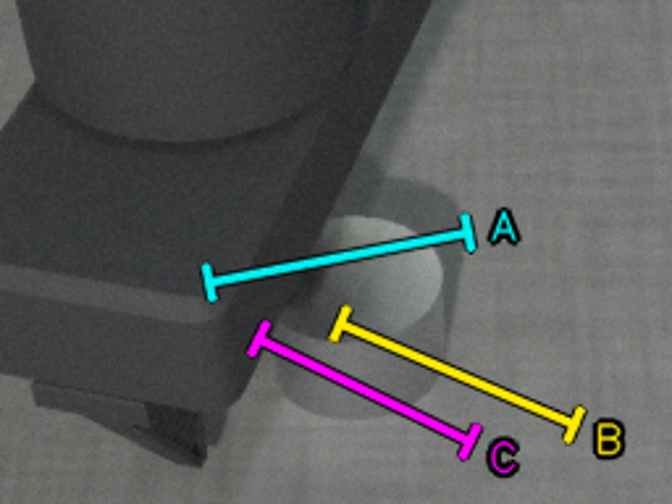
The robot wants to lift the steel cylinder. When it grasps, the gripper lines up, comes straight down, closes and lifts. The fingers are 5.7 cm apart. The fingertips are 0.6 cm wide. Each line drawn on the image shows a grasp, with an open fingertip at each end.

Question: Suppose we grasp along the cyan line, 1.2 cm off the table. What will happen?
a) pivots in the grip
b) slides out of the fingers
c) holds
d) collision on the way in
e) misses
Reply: b
